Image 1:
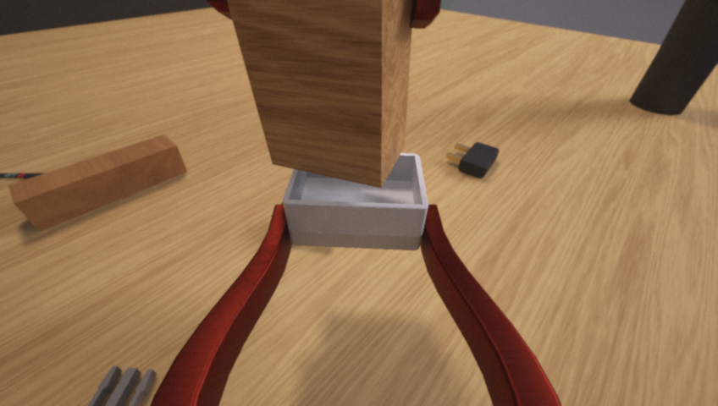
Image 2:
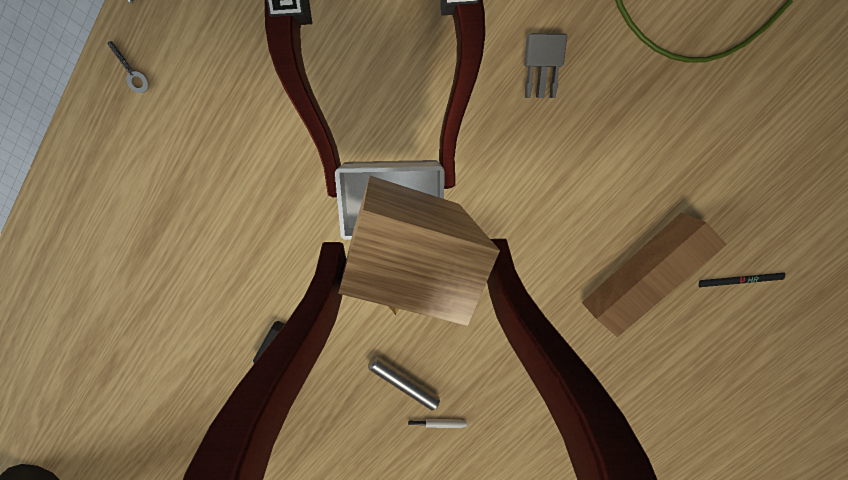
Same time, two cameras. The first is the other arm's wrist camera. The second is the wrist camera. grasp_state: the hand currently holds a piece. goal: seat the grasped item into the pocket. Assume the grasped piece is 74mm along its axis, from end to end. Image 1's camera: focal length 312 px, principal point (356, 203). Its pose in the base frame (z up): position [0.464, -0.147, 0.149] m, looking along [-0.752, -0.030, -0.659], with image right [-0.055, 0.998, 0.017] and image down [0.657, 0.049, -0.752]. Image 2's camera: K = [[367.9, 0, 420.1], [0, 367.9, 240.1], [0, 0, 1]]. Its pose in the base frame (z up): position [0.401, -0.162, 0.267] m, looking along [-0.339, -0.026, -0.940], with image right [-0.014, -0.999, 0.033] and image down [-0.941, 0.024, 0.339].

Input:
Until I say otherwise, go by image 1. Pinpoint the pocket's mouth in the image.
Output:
(357, 175)
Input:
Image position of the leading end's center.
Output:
(339, 155)
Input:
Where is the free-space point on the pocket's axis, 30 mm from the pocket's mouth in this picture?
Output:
(357, 112)
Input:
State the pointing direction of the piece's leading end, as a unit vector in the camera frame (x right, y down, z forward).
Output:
[0.05, 0.74, 0.67]
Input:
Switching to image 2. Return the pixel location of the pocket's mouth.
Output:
(391, 204)
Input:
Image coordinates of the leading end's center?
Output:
(406, 217)
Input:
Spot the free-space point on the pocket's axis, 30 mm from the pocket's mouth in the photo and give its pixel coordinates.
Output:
(389, 219)
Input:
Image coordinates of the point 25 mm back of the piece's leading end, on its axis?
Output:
(409, 231)
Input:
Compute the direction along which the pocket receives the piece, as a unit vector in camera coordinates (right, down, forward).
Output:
[-0.05, -0.34, 0.94]
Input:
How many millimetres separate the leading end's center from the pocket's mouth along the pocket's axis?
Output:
6 mm
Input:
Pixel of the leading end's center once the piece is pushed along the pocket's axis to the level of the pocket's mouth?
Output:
(406, 214)
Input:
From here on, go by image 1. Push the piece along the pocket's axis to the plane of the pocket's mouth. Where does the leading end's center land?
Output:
(340, 167)
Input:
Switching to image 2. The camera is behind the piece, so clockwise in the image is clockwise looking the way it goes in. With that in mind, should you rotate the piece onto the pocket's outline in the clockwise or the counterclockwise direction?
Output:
Rotate it in the counterclockwise direction.
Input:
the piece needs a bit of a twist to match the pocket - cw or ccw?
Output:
ccw
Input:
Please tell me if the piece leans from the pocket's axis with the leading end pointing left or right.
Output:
Left
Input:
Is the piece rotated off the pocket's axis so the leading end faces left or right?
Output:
Left
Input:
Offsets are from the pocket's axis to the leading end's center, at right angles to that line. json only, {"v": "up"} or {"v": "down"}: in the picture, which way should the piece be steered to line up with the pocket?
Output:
{"v": "up"}
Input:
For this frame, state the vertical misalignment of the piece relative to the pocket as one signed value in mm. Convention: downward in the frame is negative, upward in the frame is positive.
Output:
-6 mm
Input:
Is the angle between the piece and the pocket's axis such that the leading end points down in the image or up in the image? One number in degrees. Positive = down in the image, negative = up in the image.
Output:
1
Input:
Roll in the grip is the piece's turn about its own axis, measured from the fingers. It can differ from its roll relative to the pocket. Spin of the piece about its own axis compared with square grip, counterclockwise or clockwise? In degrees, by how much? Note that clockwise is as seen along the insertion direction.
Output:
20° clockwise
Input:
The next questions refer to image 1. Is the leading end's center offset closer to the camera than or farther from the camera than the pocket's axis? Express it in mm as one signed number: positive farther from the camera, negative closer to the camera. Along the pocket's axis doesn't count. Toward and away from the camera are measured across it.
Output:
7
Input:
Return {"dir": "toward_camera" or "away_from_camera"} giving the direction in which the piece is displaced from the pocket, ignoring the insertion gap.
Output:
{"dir": "away_from_camera"}
